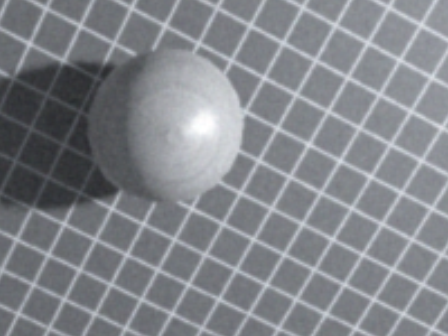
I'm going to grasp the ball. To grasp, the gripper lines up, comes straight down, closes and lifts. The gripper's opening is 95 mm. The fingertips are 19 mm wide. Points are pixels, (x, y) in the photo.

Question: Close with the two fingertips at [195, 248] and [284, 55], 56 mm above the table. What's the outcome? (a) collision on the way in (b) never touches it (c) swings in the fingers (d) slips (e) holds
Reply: d
